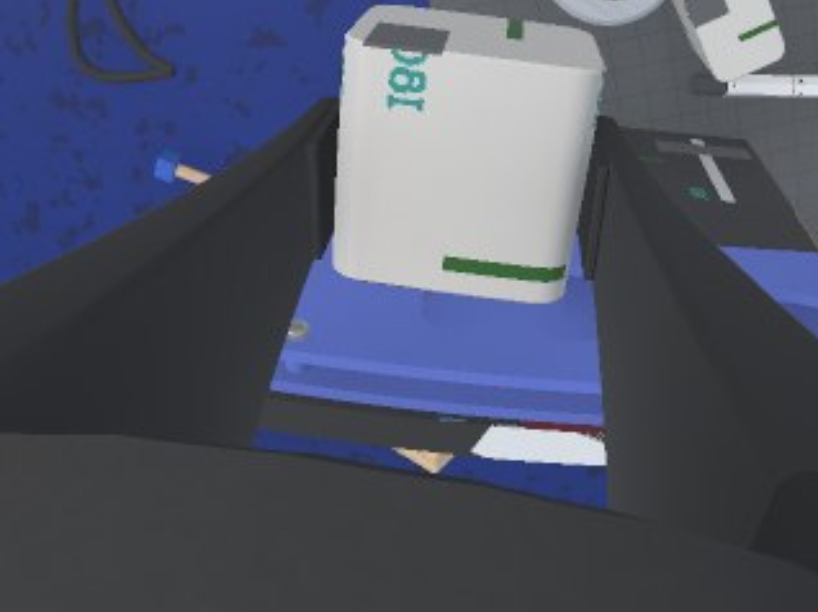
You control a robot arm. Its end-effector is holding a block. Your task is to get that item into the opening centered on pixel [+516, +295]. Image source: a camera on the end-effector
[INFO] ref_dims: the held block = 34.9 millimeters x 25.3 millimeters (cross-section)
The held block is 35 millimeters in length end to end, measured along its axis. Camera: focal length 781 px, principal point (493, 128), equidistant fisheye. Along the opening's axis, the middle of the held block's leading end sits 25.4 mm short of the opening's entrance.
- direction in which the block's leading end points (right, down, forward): [-0.12, 0.93, 0.35]
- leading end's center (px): (452, 251)
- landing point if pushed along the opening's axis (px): (443, 375)

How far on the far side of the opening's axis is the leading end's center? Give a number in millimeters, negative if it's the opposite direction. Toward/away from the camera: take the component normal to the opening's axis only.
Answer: -28

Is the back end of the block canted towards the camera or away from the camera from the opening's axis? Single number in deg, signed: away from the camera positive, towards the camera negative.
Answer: +1.0
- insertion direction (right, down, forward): [-0.09, 0.93, 0.36]

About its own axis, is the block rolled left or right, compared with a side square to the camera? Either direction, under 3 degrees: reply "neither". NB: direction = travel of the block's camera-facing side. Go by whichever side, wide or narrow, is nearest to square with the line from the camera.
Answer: neither
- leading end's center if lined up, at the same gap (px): (530, 184)
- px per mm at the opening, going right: 4.9
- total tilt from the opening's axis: 2.1 degrees
